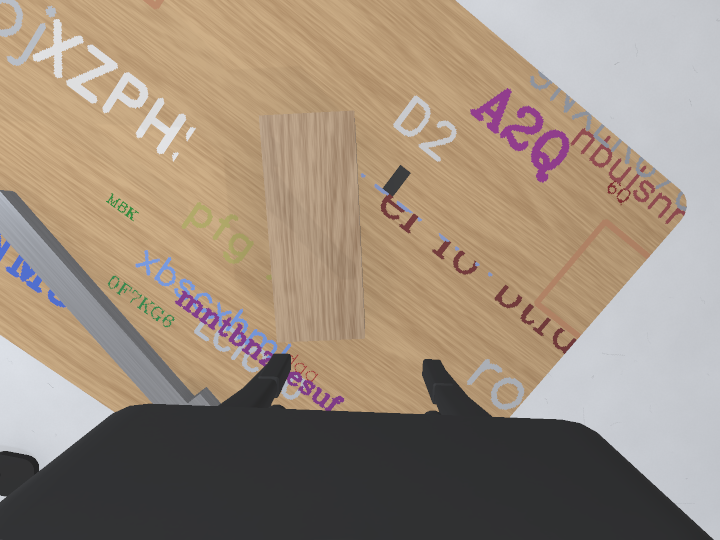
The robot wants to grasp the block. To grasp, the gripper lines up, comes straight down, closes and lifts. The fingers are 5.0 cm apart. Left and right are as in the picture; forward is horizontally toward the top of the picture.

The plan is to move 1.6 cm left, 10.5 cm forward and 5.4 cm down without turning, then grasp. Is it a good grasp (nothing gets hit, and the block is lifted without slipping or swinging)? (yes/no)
no
